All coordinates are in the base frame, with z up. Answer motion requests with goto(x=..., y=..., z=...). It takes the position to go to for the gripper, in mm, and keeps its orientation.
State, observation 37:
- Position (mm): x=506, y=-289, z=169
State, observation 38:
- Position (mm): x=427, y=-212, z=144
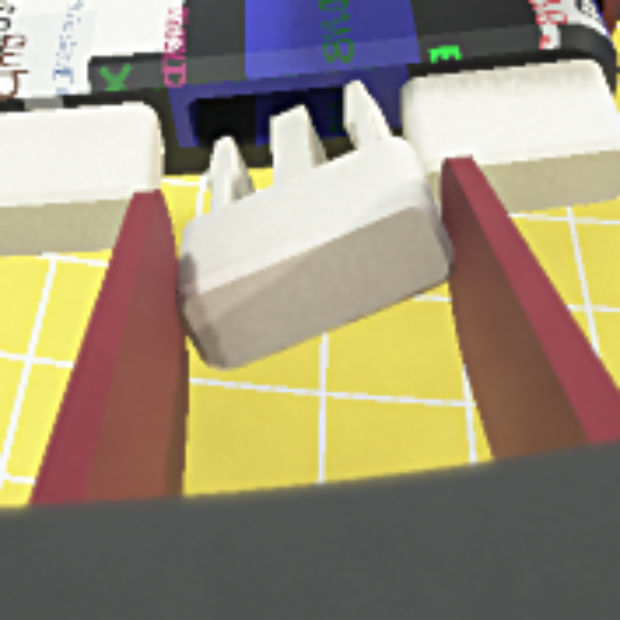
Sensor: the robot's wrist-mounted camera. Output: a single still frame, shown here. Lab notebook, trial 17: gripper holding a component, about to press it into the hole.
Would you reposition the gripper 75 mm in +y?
goto(x=427, y=-137, z=144)
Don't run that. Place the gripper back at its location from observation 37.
goto(x=506, y=-289, z=169)
